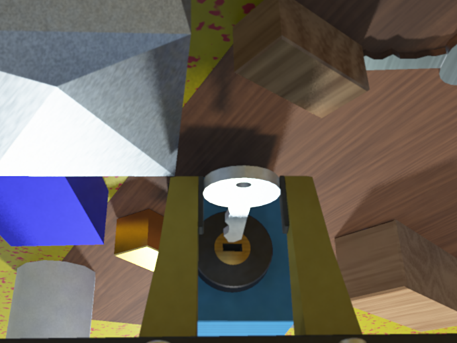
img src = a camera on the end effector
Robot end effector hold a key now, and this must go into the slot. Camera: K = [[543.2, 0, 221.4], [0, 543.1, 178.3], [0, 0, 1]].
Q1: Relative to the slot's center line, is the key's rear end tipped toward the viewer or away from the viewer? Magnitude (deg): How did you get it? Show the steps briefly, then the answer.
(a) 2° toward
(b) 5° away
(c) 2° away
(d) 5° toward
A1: If it were straight, the key would be seen about 23° from end-on
It's seen about 18° from end-on
Its rear end leans 23 - 18 = 5° toward the viewer, so its leading end points away from the viewer
Answer: d

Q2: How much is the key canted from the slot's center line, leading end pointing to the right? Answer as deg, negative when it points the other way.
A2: 1
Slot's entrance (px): (232, 247)
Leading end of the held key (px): (231, 238)
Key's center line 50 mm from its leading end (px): (244, 175)
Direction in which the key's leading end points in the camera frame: [-0.05, 0.40, 0.91]
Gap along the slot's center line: 7.2 mm
